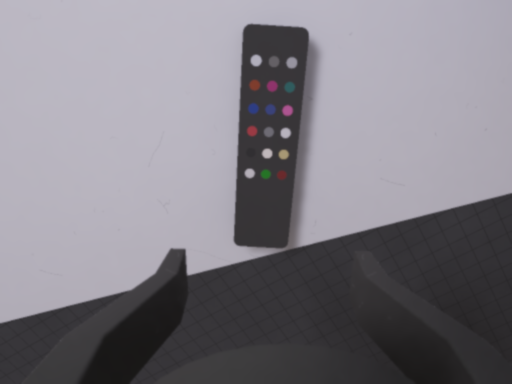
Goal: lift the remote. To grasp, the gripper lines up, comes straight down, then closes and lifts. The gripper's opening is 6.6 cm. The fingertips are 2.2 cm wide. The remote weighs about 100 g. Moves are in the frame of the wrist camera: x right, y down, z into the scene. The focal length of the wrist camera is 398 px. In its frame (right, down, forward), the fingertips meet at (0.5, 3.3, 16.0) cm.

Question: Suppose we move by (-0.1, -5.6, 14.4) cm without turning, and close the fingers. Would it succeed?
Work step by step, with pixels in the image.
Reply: Open fingertips: (218, 160) and (305, 161)
Their height above the table: 0.7 cm
Way in: clear.
The fingers overlap it by 1.1 cm from their tips.
Width at the pads: 4.4 cm
Once gripped, the pads press on it head-on.
Weight: about 100 g
Center of mass: (267, 145), 1.3 cm horizontally from the middle of where it's gripped
The pads can hold that.
Answer: Yes.

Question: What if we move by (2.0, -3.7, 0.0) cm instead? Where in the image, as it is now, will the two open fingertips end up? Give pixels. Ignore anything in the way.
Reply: (237, 180) and (401, 182)

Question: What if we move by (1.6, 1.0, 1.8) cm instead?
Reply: (230, 287) and (377, 289)

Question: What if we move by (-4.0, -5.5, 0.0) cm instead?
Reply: (87, 136) and (252, 139)

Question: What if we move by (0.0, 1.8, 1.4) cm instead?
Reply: (192, 306) and (343, 308)

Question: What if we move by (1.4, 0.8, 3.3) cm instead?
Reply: (227, 274) and (363, 276)

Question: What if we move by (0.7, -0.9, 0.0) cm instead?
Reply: (203, 249) and (368, 251)

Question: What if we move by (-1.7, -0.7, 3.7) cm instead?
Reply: (165, 243) and (299, 245)

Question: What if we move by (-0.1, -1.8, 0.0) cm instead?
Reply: (185, 228) and (349, 230)
